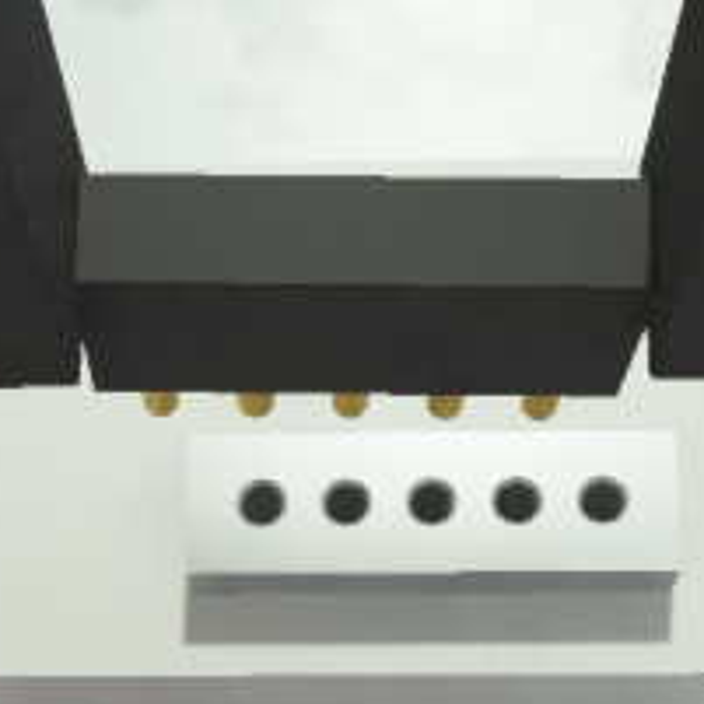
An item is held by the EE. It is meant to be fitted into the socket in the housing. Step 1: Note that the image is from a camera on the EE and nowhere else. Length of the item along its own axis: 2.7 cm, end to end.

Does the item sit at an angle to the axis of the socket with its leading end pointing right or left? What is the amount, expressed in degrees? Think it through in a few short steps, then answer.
Leading end at (350, 402)
20 mm back along its center line: (360, 281)
If it were straight, that would be at (348, 281)
The difference has a component of 12.7 px right
At about 13.53 px/mm, that's 12.7 / 13.53 = 0.9 mm
Its top leans asin(0.9 / 20) = 3° that way, so its leading end points left
Answer: Left, 3 degrees

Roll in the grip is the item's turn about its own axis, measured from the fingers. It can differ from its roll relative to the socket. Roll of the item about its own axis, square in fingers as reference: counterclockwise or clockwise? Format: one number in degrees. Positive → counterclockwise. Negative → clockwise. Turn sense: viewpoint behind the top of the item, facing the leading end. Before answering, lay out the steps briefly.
Across its leading end, its midline runs from (143, 400) to (556, 404)
Square in the fingers, that would run from (143, 400) to (556, 404)
So it's rolled about 0°
Answer: 0

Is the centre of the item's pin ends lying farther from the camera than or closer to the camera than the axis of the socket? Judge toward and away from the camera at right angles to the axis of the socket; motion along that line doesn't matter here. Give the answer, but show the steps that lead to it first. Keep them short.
Leading end at (350, 402), socket at (431, 501)
Gap along the axis ≈ 17.9 mm
Pushed straight in, it lands at (351, 486)
Its miss has a component of 12.3 px farther from the camera
Scale that way ≈ 9.87 px/mm
Offset = 12.3 / 9.87 = 1.2 mm
Answer: Farther

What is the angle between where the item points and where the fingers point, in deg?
3 degrees

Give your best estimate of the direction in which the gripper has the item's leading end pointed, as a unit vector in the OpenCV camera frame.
[0.00, 0.26, 0.97]

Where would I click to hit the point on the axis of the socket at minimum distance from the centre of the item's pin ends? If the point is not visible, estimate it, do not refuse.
(439, 418)
